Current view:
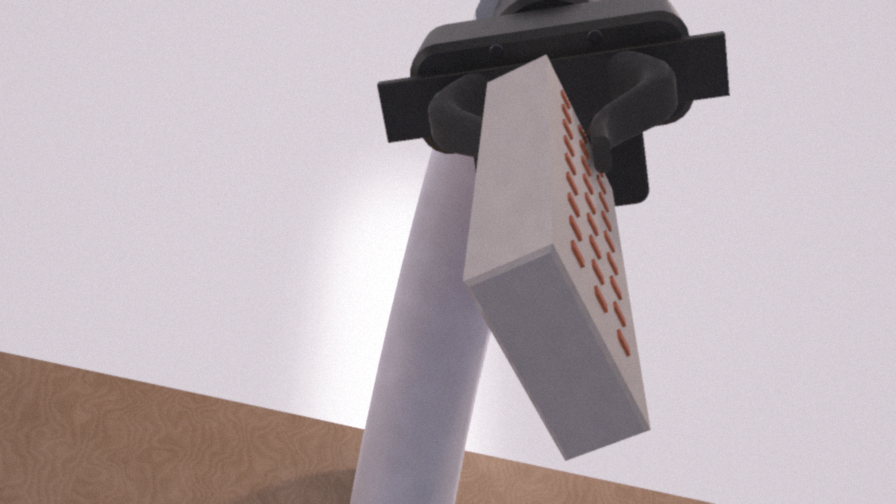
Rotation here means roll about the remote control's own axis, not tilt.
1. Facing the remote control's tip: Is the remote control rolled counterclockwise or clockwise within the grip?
Counterclockwise
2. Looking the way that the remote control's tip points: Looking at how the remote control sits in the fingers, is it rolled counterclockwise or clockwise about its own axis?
Clockwise
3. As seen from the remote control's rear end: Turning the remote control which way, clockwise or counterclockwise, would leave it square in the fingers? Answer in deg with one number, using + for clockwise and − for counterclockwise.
-18
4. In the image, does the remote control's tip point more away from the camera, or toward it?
Toward
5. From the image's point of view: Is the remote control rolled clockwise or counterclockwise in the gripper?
Counterclockwise
